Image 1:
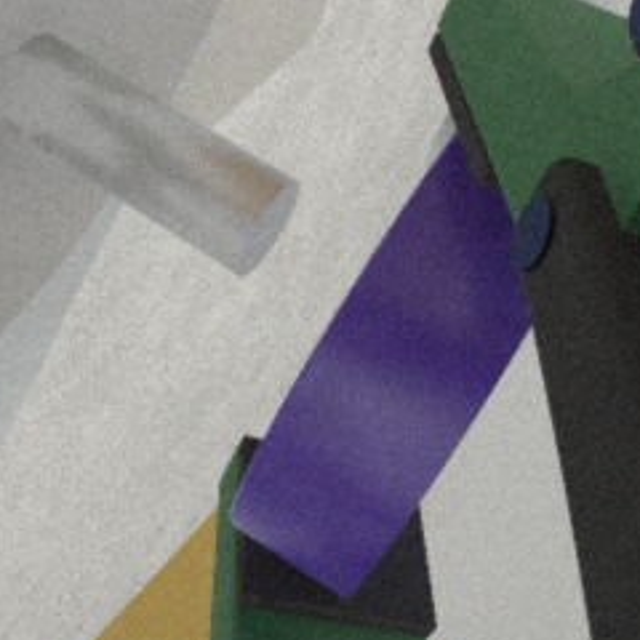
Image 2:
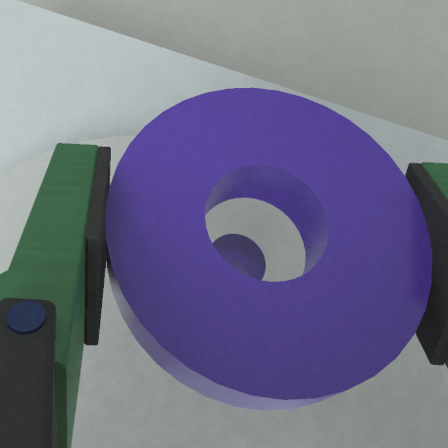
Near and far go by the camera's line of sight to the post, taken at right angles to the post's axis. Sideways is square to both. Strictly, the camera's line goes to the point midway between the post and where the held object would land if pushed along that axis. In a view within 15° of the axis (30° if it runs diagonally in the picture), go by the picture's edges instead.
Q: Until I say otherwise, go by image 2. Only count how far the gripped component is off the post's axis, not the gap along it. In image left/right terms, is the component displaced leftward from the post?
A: No

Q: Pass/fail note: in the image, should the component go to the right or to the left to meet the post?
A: To the left

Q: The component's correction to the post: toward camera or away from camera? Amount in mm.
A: Away from camera, 2.0 mm.
